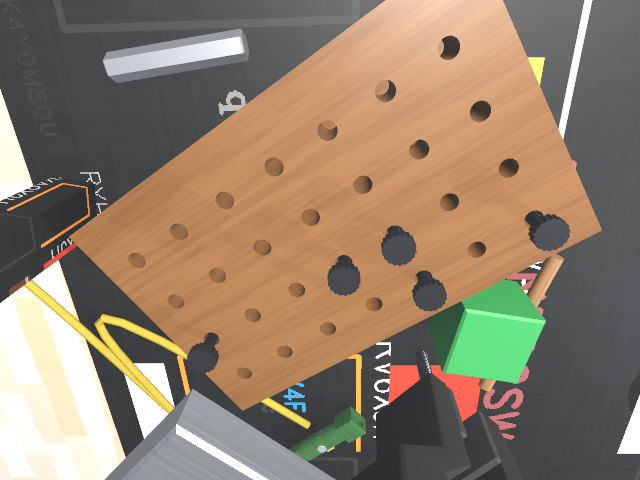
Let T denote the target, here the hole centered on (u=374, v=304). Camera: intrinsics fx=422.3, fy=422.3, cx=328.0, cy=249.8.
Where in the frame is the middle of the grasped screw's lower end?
(420, 355)
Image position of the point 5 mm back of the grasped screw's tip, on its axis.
(423, 366)
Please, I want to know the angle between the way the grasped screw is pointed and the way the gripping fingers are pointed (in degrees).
2.6 degrees
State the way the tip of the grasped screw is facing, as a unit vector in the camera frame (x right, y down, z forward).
[0.03, -0.45, 0.89]
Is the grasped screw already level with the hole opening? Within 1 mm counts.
No
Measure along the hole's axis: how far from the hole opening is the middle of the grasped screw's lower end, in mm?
13.6 mm
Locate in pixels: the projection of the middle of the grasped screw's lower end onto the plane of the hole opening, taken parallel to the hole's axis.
(414, 328)
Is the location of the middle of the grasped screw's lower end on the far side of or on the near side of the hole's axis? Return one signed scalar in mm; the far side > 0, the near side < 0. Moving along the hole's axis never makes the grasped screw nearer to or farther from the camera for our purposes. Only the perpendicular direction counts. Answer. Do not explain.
+12.2
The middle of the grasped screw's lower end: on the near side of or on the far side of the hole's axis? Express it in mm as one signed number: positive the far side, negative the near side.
+12.2
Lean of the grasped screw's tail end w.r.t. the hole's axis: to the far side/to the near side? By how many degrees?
Far side, 1.4 degrees
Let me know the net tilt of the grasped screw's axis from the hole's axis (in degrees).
1.4 degrees
